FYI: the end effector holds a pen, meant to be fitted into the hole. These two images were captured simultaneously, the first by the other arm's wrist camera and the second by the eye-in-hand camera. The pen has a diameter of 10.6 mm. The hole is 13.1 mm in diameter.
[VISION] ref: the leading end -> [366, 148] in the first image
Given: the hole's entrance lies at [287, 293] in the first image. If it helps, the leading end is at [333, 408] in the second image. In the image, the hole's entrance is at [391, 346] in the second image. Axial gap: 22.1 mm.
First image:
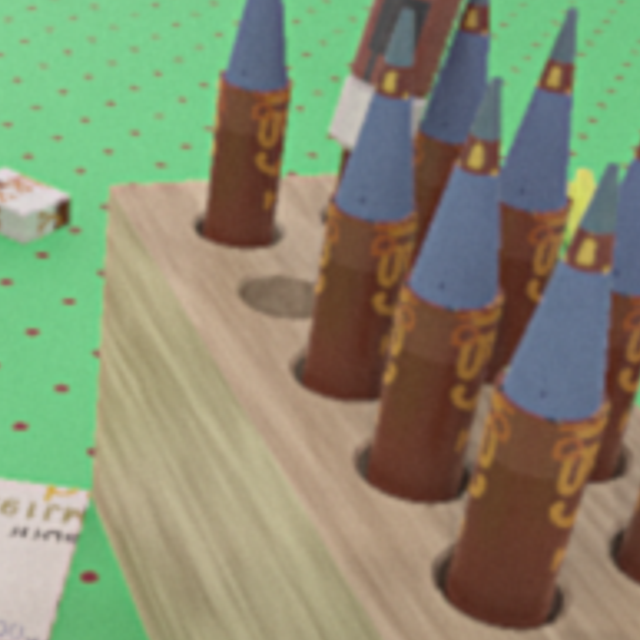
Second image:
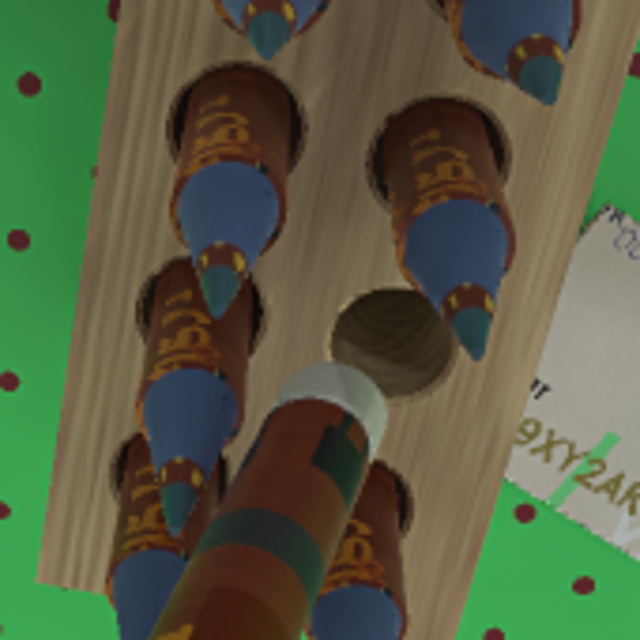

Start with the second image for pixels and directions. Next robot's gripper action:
Swing the pen's tail end 12° right, pivoting on its leading end. Shift the pen 6.2 mm right and 4.2 mm to the far side. Then push it straight in.
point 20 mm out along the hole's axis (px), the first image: [306, 159]
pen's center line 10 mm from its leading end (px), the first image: [392, 74]
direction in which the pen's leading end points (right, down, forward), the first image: [-0.27, 0.86, 0.44]
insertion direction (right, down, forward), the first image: [-0.08, 0.84, 0.54]
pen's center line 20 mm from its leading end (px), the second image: [286, 508]
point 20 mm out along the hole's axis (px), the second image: [400, 431]
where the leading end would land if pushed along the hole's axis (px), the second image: [330, 315]
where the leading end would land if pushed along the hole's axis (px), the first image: [341, 298]
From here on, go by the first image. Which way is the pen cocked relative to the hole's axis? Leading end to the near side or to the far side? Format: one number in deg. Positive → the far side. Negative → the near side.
-7
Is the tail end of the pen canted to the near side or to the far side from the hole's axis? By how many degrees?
7° to the far side
